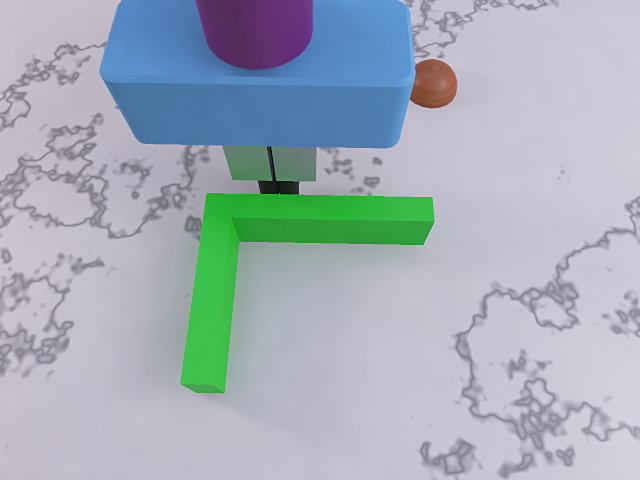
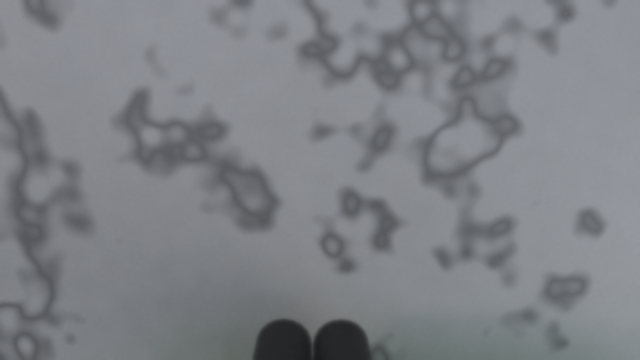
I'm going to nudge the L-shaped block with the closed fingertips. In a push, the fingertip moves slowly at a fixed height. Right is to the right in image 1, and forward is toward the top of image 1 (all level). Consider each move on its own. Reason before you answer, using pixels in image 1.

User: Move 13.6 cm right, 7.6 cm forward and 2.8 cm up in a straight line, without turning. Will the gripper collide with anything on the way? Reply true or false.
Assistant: Path of the gripper's tip: (280, 186) to (495, 61)
Height above the table: 1.3 cm to 4.1 cm
Nothing is in the way.
Answer: false

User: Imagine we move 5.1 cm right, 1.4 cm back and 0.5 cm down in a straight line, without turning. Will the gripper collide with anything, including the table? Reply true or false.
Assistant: Path of the gripper's tip: (280, 186) to (363, 210)
Height above the table: 1.3 cm to 0.8 cm
After 2.2 cm, a finger hits the L-shaped block at (324, 212).
Answer: true

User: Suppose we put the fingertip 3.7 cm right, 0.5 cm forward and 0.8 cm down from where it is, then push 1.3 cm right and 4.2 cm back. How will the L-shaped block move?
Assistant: Center of mass: (277, 252)
Path: (339, 186) to (362, 245)
Looking along the push, its line passes 5.1 cm left of the center of mass.
Pushing on the left turns it clockwise.
Answer: It slides, and turns clockwise by about 20° (seen from above).
